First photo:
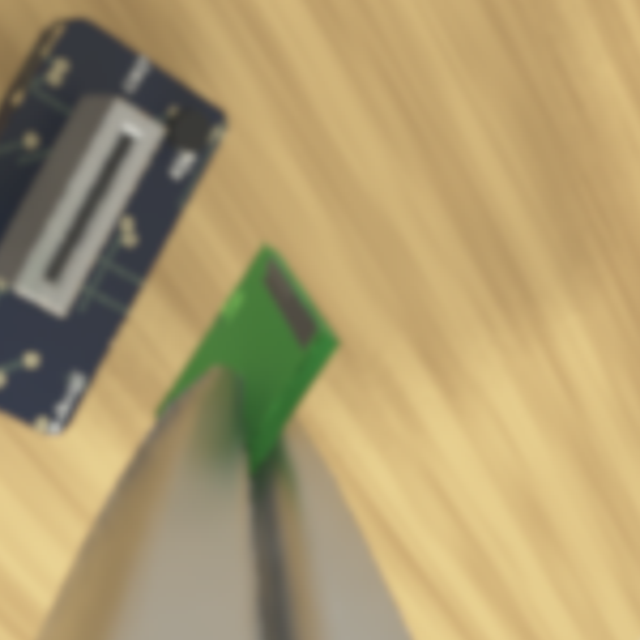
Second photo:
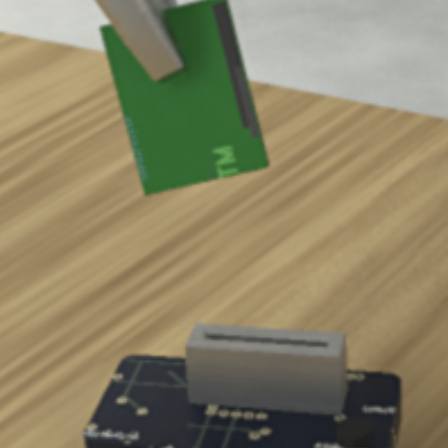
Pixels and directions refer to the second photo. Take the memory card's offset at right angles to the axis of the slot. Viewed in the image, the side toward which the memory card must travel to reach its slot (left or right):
Right
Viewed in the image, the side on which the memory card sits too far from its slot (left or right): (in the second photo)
Left
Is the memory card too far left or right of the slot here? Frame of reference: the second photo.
left
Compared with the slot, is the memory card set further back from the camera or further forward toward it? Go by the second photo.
Further forward
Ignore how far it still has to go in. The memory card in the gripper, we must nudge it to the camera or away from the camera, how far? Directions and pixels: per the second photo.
Away from the camera, 4.1 mm.
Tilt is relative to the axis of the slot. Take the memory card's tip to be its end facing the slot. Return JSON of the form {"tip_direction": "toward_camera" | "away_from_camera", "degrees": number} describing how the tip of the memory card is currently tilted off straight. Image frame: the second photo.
{"tip_direction": "toward_camera", "degrees": 17.9}
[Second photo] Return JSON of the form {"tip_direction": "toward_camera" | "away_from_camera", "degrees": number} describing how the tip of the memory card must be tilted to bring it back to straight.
{"tip_direction": "away_from_camera", "degrees": 17.9}
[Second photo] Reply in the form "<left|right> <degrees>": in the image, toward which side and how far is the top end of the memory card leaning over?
left 11.6
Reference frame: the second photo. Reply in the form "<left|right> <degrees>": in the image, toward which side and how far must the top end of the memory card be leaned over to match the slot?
right 11.6
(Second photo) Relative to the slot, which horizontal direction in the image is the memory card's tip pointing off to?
Right
